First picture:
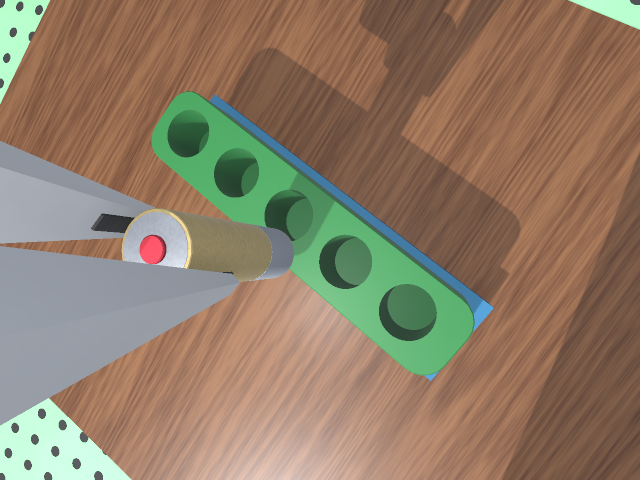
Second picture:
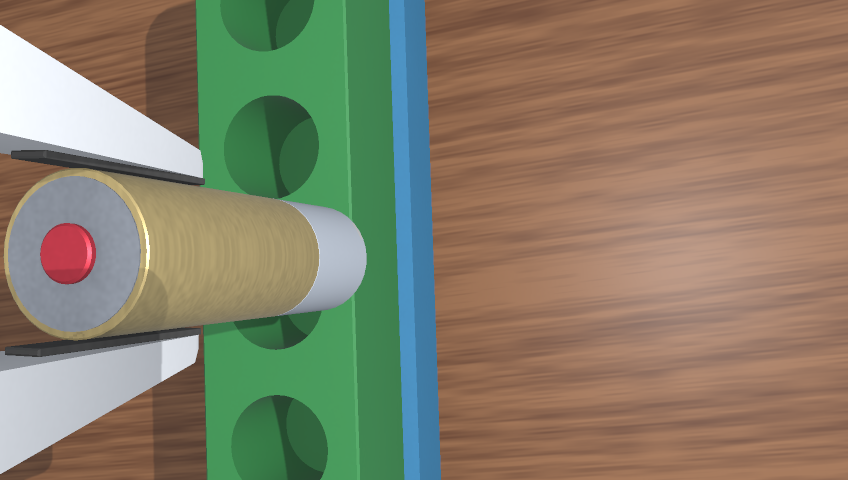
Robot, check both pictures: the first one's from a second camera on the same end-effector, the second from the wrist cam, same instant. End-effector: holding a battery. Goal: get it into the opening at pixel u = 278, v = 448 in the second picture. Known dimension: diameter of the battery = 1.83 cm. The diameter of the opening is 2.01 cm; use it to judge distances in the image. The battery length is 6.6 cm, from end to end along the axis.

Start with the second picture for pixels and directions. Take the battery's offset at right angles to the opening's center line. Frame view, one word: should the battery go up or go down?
down

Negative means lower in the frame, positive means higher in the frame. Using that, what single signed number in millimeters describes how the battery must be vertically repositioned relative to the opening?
-31.9 mm

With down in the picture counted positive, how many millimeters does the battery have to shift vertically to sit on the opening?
31.9 mm

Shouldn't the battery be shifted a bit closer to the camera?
No

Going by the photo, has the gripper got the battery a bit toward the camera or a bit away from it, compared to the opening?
A bit toward the camera, 20.3 mm.
